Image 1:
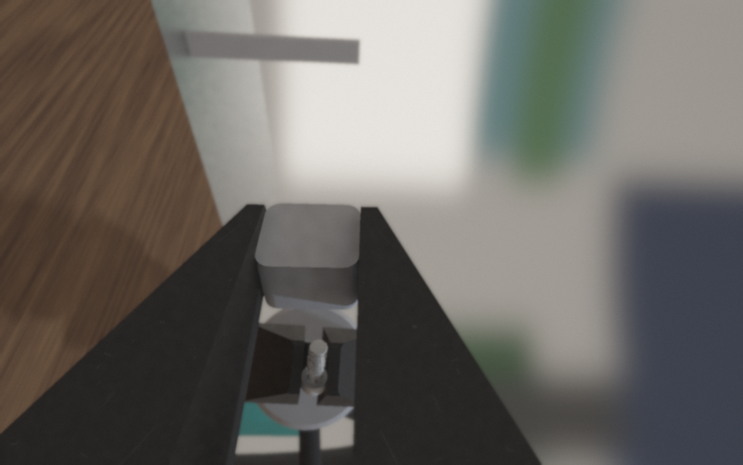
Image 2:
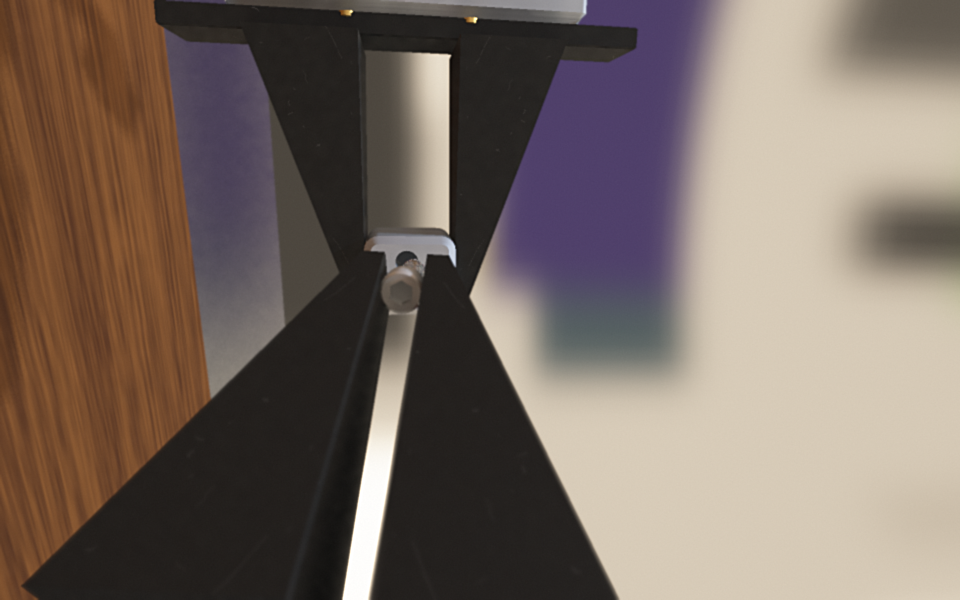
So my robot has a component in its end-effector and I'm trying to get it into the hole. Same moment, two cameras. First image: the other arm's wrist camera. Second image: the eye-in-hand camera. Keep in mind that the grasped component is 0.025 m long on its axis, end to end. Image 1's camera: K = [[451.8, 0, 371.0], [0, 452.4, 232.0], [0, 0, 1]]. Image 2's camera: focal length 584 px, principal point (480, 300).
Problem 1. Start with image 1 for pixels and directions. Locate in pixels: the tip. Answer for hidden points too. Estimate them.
(318, 347)
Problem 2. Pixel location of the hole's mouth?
(309, 292)
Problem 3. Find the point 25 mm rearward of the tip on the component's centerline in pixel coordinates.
(313, 383)
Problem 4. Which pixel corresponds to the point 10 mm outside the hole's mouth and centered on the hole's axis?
(312, 312)
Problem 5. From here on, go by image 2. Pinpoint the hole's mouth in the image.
(406, 262)
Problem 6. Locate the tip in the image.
(413, 270)
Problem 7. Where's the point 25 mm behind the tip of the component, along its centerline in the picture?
(401, 292)
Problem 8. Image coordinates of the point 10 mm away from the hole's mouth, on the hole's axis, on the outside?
(407, 269)
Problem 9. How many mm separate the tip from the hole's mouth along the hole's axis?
25.6 mm
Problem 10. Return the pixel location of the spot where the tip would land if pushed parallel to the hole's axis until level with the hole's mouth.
(411, 252)
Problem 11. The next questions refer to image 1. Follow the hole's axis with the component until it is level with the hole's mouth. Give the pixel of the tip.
(313, 301)
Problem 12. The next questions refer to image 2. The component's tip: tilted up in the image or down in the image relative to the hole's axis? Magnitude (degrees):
down, 2 deg
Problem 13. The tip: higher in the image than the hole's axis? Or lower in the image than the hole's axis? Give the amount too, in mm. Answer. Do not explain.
higher, 3.0 mm
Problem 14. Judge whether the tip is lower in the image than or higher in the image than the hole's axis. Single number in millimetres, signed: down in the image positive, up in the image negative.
-3.0
